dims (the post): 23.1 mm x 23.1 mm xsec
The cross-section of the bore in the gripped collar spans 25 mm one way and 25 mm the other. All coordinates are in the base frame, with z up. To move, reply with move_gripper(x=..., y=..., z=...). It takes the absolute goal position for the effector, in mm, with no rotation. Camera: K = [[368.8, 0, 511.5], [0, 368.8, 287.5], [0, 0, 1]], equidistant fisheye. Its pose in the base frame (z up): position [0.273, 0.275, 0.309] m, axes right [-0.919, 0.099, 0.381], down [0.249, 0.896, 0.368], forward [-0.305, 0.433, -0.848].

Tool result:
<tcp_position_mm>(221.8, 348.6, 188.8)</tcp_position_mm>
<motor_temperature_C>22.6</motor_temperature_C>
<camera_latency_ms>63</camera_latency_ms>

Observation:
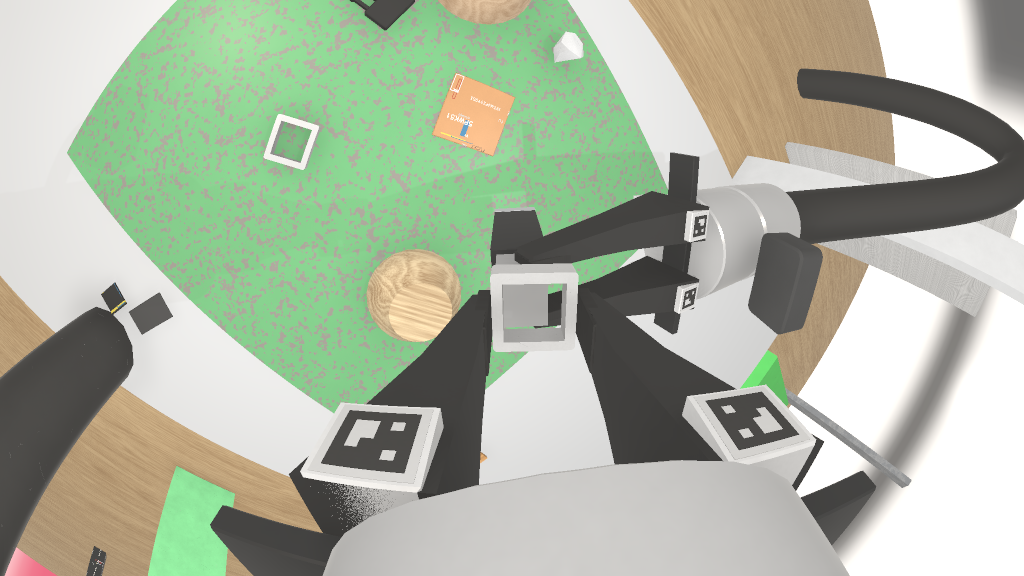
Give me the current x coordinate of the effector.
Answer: 221.8 mm
